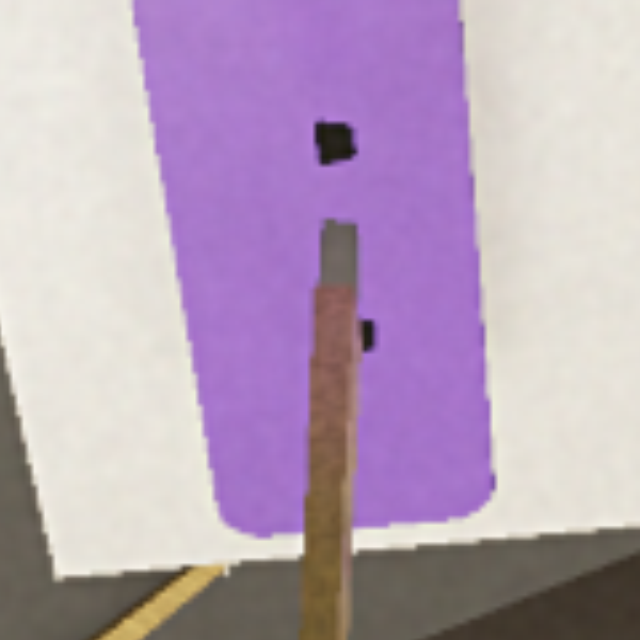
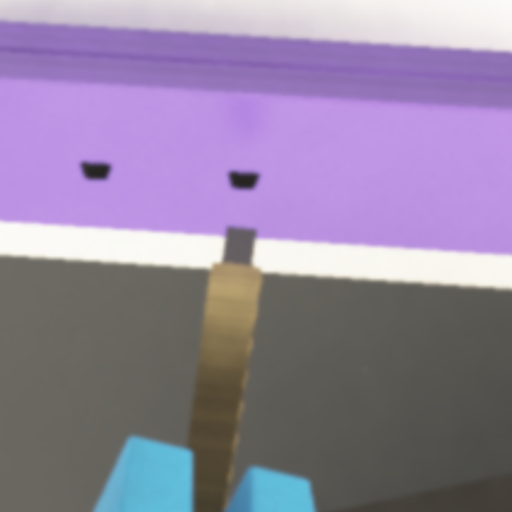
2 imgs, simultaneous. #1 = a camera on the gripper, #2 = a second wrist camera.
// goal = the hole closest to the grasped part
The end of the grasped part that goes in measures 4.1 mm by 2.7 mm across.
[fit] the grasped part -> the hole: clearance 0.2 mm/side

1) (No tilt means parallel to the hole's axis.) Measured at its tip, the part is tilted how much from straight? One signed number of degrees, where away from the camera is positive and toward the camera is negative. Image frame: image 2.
+5°
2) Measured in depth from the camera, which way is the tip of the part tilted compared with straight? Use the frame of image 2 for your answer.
Away from the camera
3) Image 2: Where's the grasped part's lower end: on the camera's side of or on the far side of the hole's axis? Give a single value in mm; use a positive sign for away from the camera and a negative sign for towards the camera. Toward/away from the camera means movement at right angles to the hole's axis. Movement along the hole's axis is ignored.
0
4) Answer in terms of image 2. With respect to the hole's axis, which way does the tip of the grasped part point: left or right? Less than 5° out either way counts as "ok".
ok
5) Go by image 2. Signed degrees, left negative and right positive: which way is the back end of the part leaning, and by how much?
-4°
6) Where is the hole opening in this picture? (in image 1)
(335, 142)
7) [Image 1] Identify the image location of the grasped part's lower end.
(341, 236)
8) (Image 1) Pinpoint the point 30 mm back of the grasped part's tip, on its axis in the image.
(326, 565)
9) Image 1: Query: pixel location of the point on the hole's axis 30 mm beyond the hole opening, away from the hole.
(356, 411)
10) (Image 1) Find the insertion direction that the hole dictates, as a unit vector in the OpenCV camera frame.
[-0.02, -0.53, 0.85]
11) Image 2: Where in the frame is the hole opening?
(243, 180)
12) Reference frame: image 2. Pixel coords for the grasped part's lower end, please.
(241, 235)
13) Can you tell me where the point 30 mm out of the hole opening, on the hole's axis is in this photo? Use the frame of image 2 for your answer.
(237, 338)
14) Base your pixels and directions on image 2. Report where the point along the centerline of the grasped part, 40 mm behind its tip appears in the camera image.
(208, 463)
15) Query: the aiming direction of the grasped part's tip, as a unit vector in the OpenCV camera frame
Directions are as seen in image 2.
[0.13, -0.41, 0.90]
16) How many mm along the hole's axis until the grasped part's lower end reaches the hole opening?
12 mm
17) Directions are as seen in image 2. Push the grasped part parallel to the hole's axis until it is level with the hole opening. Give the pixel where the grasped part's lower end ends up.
(243, 180)
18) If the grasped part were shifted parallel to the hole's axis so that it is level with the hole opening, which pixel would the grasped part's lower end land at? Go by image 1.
(334, 142)
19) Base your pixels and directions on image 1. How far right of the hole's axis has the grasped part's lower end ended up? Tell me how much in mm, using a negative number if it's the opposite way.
0
